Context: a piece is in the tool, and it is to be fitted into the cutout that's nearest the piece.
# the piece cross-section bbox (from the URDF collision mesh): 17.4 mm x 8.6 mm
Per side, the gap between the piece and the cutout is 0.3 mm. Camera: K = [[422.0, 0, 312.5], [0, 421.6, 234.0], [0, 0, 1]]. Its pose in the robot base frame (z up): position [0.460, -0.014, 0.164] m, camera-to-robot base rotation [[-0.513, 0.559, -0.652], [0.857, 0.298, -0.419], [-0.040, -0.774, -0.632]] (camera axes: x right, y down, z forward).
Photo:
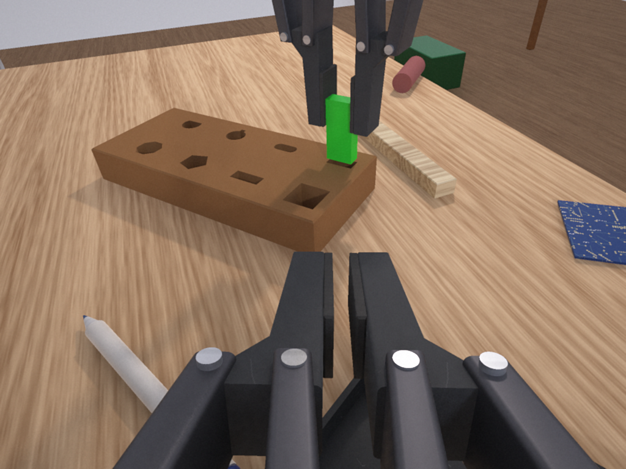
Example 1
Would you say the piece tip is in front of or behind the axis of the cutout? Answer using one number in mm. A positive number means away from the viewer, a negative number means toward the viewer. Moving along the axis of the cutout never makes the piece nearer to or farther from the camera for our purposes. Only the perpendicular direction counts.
0.0
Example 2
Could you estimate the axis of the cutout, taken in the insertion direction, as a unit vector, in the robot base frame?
[0.00, 0.00, -1.00]
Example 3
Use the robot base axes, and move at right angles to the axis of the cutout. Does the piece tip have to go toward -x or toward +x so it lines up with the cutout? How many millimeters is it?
+x, 0.1 mm
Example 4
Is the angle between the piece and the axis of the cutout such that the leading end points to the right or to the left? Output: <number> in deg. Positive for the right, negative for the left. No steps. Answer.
0
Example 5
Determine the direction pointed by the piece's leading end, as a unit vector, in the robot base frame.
[0.00, 0.00, -1.00]
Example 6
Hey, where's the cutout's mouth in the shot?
(341, 162)
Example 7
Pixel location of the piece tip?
(341, 158)
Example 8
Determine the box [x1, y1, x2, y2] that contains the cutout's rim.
[326, 156, 357, 168]
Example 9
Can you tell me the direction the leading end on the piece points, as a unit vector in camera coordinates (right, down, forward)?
[0.04, 0.77, 0.63]
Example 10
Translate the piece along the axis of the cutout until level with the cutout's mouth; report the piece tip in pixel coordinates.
(341, 162)
